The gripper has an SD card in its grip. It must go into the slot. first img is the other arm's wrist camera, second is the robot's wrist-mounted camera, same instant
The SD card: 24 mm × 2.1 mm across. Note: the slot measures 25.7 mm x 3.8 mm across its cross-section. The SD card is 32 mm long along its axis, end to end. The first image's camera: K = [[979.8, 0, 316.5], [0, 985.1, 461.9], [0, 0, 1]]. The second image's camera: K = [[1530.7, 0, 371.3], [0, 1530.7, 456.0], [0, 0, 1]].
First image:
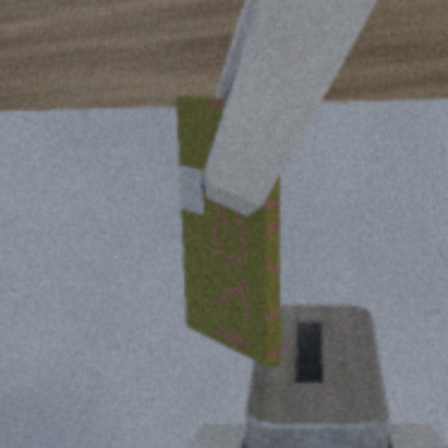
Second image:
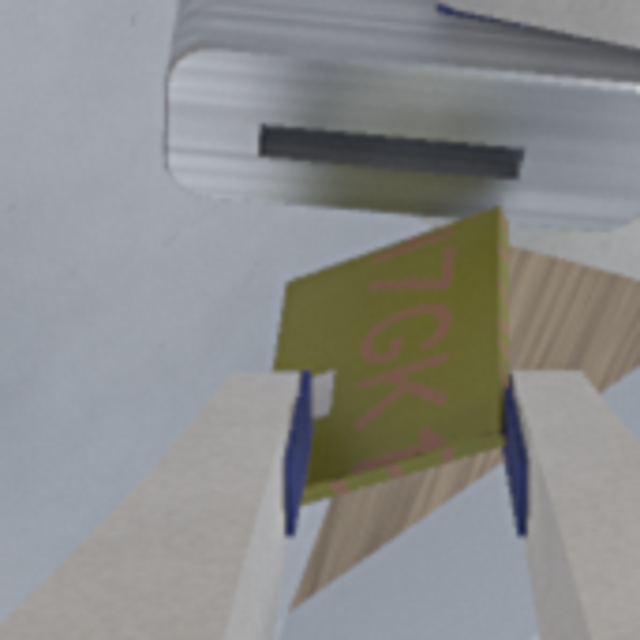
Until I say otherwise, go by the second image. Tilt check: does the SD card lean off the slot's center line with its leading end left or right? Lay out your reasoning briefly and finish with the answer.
Leading end at [394, 250]
30 mm back along its center line: [377, 460]
If it were straight, that would be at [398, 463]
The difference has a component of 20.9 px left
At about 11.4 px/mm, that's 20.9 / 11.4 = 1.8 mm
Its back end leans asin(1.8 / 30) = 3° that way, so its leading end points right
=> Right
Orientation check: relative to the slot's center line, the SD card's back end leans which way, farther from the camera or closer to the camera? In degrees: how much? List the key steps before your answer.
If it were straight, the SD card would be seen about 38° from end-on
It's seen about 38° from end-on
Its back end leans 38 - 38 = 0°
=> 0°
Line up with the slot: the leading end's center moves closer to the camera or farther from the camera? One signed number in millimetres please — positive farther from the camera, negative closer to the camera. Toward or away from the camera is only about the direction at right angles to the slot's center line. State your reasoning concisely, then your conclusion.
The second image: leading end at [394, 250], slot at [391, 152]
The first image: leading end at [230, 345], slot at [309, 349]
Let g be the gap along the axis, d the offset away from the second image's camera, and s the offset to the right in the second image
s ≈ 0.2 mm
In the second image it looks 9.8 mm out along the axis: 0.57 g + 0.82 d = 9.8
In the first image it looks 0.6 mm out along the axis: 0.94 g - 0.04 d - 0.33 s = 0.6
Solving: g = 1.2 mm, d = 11.1 mm
=> -11.1
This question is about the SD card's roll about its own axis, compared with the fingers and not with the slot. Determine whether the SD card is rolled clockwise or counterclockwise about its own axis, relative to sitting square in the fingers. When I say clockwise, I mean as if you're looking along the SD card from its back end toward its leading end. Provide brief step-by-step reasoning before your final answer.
Across its leading end, its midline runs from [291, 287] to [504, 211]
Square in the fingers, that would run from [277, 248] to [513, 253]
So it's rolled about 25° counterclockwise
=> Counterclockwise
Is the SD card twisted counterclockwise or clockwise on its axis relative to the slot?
Counterclockwise
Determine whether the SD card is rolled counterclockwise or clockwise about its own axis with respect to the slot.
Counterclockwise
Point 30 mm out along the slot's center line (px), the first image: [308, 125]
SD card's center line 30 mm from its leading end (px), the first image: [224, 115]
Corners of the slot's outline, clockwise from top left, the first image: [297, 321], [322, 321], [323, 383], [293, 383]
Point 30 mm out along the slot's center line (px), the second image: [394, 361]
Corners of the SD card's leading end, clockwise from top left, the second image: [286, 280], [500, 203], [508, 219], [295, 294]
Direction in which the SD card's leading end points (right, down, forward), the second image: [0.06, -0.71, 0.70]
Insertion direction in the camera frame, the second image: [0.00, -0.72, 0.70]
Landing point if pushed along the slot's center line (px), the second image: [394, 243]
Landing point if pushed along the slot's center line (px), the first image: [231, 353]
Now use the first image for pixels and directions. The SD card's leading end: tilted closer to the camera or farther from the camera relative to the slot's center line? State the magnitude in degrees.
Closer, 4°
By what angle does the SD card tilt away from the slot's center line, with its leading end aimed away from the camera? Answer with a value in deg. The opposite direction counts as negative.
-4
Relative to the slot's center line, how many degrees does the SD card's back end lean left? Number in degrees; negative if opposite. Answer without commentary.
-1
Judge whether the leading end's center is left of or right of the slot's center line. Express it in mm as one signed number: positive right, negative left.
-10.9
